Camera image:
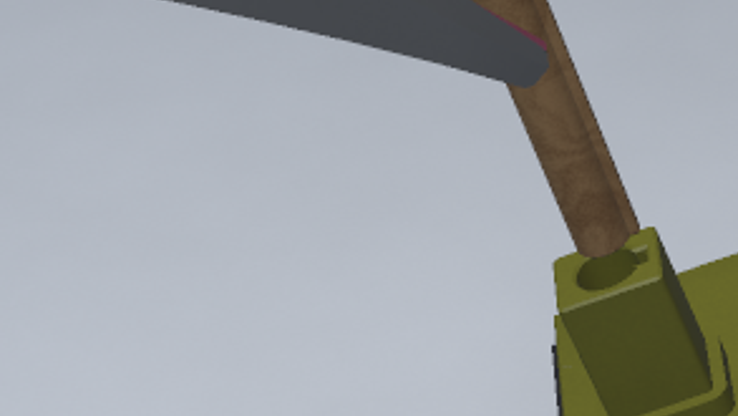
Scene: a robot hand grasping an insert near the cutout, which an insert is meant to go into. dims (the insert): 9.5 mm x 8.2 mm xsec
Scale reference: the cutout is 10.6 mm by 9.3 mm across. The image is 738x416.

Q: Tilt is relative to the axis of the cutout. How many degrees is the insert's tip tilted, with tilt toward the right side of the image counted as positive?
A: -1.6°
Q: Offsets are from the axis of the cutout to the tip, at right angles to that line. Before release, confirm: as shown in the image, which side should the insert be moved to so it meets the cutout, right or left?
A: Left
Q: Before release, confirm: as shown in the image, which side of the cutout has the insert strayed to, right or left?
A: Right
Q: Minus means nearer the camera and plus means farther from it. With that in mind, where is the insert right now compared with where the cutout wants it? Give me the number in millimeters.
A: +3 mm
